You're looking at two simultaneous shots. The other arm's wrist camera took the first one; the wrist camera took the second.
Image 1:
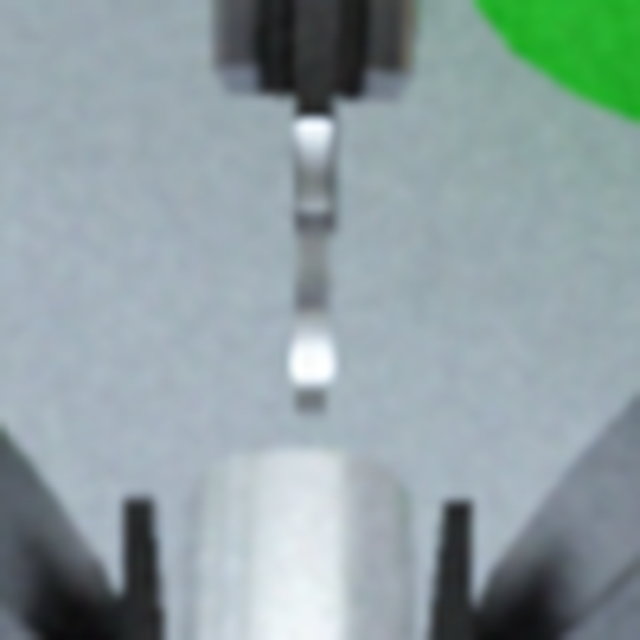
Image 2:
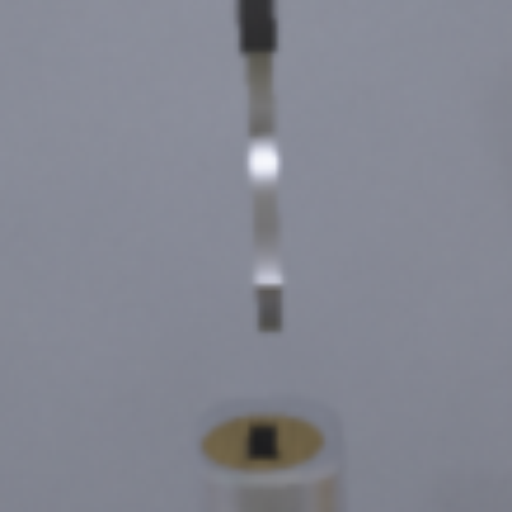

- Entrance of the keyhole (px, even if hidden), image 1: (290, 531)
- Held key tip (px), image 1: (311, 399)
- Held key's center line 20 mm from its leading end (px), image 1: (313, 231)
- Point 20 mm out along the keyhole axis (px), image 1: (294, 344)
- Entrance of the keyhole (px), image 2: (262, 442)
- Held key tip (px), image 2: (270, 327)
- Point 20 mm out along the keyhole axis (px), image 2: (255, 268)
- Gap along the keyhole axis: 13.5 mm
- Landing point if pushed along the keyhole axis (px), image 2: (275, 443)
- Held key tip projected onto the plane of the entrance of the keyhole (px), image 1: (309, 528)
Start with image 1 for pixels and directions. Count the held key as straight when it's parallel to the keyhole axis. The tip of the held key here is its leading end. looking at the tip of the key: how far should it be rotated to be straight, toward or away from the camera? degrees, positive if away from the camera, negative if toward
+2°
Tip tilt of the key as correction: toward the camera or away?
As correction, the tip should be tilted 2° away from the camera.
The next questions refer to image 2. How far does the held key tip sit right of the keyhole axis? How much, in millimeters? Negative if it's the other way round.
1.3
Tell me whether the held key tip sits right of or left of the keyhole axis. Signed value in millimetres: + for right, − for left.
1.3
